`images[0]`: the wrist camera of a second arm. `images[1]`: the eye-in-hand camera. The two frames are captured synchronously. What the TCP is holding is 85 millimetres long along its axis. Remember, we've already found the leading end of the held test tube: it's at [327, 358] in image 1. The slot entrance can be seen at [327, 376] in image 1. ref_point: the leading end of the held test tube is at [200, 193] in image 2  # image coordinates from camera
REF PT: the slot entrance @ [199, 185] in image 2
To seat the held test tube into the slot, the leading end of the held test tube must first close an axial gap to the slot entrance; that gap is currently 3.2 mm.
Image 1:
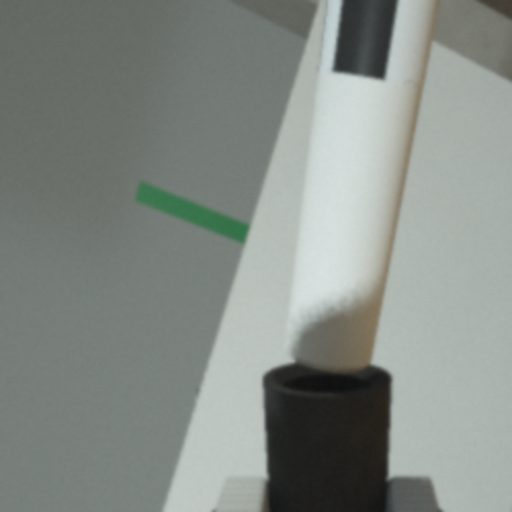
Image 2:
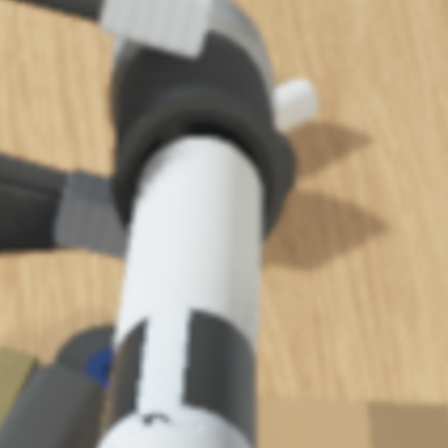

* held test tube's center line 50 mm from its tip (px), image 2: [182, 413]
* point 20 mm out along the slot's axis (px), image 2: [203, 237]
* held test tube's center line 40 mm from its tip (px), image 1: [368, 97]
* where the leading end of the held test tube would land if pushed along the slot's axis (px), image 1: [327, 376]
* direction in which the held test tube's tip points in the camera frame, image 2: [0.04, -0.65, 0.76]
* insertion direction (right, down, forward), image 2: [-0.02, -0.53, 0.85]
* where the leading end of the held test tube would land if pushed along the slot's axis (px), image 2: [199, 185]
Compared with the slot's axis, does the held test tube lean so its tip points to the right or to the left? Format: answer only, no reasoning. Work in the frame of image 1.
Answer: left
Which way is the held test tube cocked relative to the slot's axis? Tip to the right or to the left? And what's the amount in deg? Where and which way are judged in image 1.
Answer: left, 9°
